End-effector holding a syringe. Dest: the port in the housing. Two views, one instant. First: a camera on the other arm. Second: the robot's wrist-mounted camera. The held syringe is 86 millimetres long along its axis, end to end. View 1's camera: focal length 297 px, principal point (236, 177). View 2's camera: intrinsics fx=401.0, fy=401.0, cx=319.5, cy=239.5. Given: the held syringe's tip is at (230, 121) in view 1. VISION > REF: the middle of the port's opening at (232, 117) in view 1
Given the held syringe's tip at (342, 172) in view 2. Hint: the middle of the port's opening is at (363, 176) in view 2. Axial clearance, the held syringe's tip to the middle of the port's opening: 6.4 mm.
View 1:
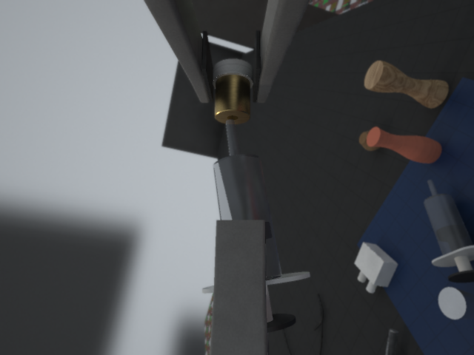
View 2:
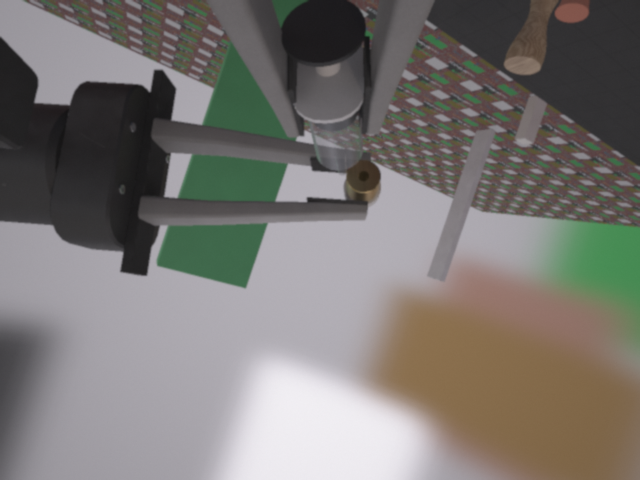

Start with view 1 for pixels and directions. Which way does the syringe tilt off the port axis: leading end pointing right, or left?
Left
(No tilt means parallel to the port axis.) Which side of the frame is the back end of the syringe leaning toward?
Right
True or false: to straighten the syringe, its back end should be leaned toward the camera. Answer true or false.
false
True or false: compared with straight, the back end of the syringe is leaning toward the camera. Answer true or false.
true
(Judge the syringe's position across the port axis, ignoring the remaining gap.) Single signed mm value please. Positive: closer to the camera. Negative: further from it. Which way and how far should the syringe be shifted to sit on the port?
-10.6
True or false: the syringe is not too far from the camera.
True
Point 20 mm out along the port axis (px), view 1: (232, 156)
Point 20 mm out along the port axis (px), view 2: (365, 161)
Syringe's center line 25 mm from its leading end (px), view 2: (338, 144)
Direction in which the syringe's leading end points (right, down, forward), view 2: [0.12, 0.33, 0.94]
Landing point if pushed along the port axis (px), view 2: (342, 176)
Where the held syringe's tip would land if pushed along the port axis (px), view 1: (230, 108)
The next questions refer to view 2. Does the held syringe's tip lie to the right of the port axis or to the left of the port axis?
Left
